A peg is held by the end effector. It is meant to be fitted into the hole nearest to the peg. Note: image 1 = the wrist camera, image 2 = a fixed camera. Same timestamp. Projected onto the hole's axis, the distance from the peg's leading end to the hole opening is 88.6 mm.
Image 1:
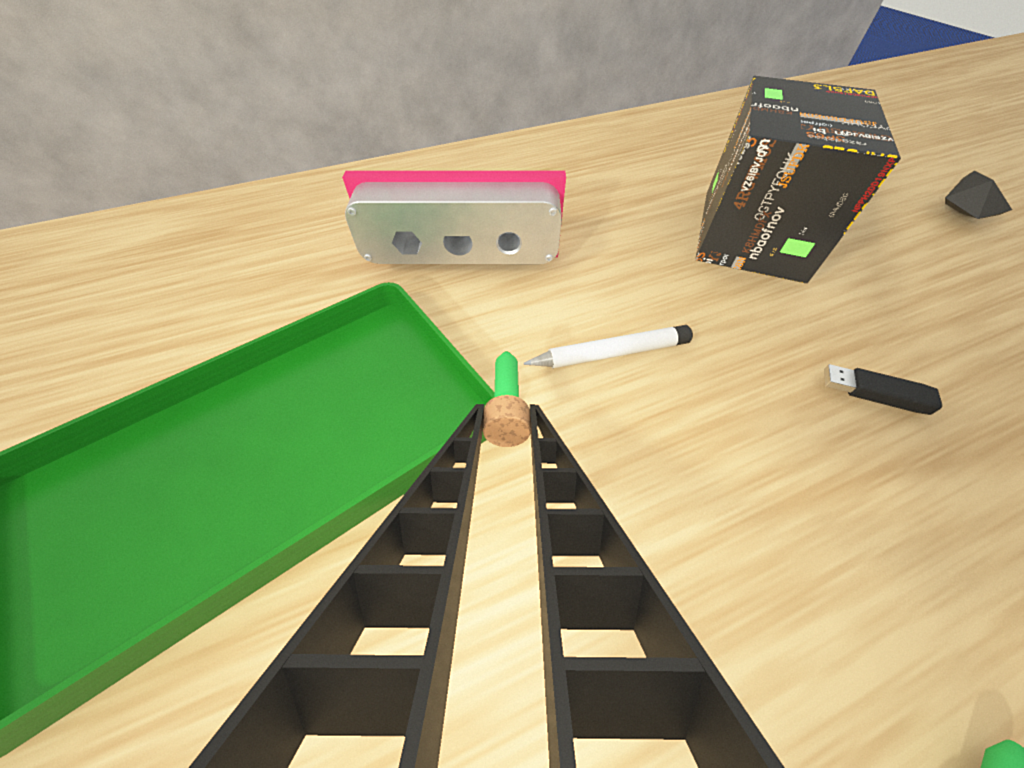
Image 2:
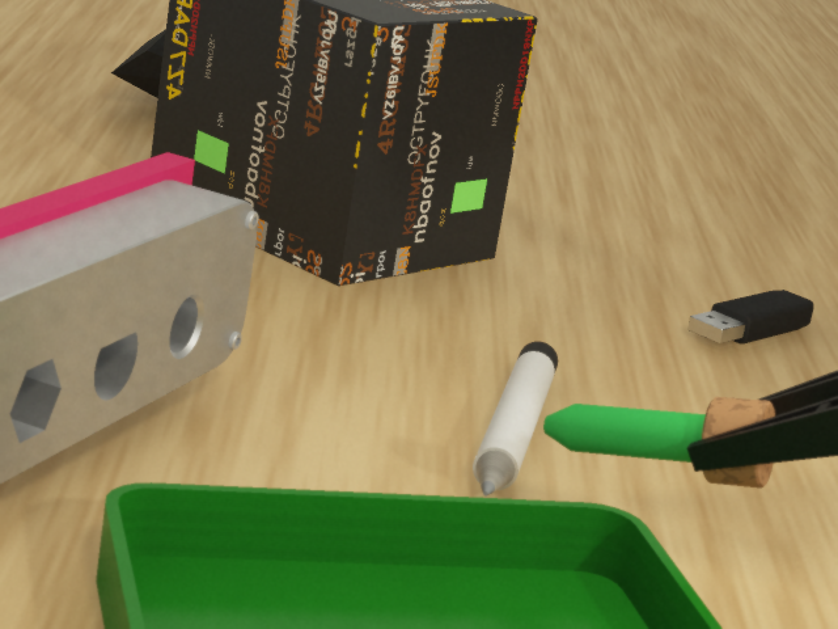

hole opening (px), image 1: (508, 243)
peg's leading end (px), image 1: (506, 354)
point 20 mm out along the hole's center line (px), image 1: (508, 264)
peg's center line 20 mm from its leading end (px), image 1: (506, 383)
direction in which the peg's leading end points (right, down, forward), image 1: [-0.01, -0.67, 0.74]
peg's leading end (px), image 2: (546, 424)
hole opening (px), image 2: (187, 326)
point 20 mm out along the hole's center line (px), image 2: (263, 350)
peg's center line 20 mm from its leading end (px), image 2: (636, 433)
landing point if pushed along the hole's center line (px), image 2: (188, 313)
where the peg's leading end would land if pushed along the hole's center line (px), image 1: (508, 238)
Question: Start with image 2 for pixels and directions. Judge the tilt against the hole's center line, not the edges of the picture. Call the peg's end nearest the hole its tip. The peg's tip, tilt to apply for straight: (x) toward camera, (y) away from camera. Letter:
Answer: x
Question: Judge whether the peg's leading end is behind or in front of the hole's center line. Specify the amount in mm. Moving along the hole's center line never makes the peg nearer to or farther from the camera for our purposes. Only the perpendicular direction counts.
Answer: 1.2 mm in front
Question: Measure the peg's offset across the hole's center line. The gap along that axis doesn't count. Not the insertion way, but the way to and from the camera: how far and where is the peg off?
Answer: 1.2 mm too close to the camera
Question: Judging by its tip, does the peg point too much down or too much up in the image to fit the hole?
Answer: down
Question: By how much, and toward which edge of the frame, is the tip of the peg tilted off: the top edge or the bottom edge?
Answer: 12° toward the bottom edge
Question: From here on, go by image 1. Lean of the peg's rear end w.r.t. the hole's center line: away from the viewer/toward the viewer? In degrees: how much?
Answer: 12° toward
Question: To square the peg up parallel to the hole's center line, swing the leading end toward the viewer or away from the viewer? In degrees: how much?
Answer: 12° toward
